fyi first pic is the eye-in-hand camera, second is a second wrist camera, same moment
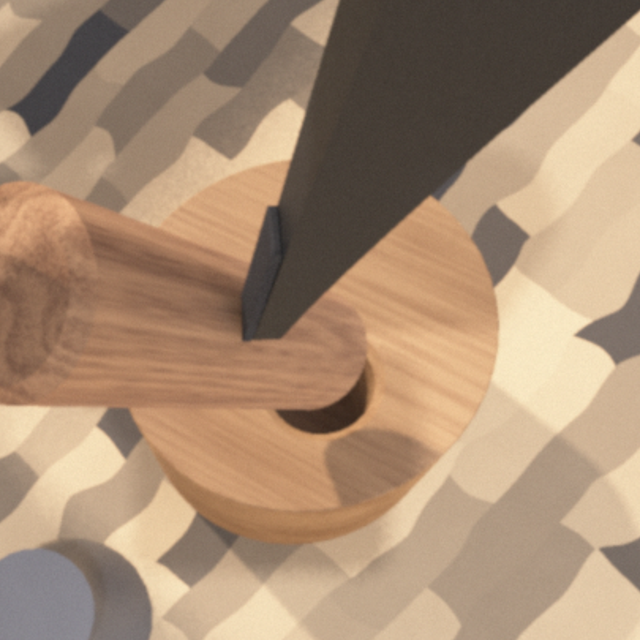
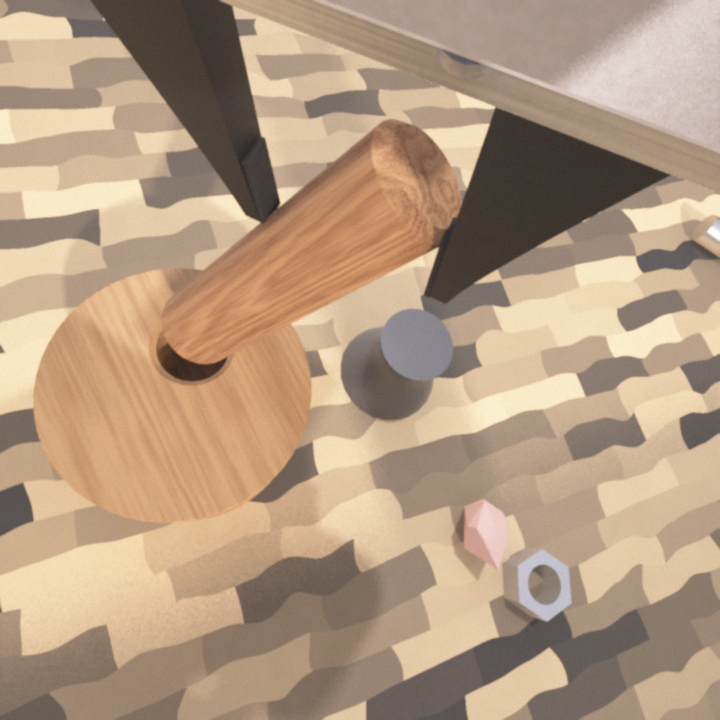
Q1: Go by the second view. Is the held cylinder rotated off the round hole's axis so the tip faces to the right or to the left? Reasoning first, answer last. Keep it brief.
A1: Tip at [197, 328]
50 mm back along its center line: [292, 265]
If it were straight, that would be at [178, 242]
The difference has a component of 107.8 px to the right
At about 4.57 px/mm, that's 107.8 / 4.57 = 23.6 mm
Its upper end leans asin(23.6 / 50) = 28° that way, so its tip points to the left
Answer: left
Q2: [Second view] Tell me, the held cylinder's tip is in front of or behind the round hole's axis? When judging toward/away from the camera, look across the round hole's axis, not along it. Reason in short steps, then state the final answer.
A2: The second view: tip at [197, 328], round hole at [192, 346]
The first view: tip at [312, 351], round hole at [321, 381]
Let g be the gap along the axis, d the offset away from the second view's camera, and s the offset to the right in the second view
s ≈ 2.8 mm
In the second view it looks 5.0 mm out along the axis: 0.34 g + 0.94 d - 0.02 s = 5.0
In the first view it looks 5.6 mm out along the axis: 0.34 g - 0.48 d - 0.81 s = 5.6
Solving: g = 20.3 mm, d = -2.0 mm
Answer: in front
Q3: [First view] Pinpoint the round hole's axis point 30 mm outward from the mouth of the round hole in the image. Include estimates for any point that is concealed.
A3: [333, 328]
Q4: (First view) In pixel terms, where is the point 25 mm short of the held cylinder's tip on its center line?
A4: [259, 341]
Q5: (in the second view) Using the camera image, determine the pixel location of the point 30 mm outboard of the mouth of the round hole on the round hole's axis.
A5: [183, 311]
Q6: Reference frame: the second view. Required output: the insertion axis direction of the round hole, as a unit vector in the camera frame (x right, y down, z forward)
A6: [-0.23, 0.29, 0.93]
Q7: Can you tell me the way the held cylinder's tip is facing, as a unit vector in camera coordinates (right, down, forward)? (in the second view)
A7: [-0.68, 0.24, 0.69]
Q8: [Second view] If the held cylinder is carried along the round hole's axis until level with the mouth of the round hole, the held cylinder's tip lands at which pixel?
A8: [202, 349]
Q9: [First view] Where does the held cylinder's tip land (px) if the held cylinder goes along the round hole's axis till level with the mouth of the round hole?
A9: [306, 384]
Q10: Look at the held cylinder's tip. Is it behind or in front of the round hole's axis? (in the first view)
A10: in front
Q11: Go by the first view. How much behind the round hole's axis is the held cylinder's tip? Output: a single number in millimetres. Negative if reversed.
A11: -1.3
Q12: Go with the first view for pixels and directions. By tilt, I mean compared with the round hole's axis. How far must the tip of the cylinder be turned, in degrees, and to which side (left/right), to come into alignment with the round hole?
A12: 21 degrees, left
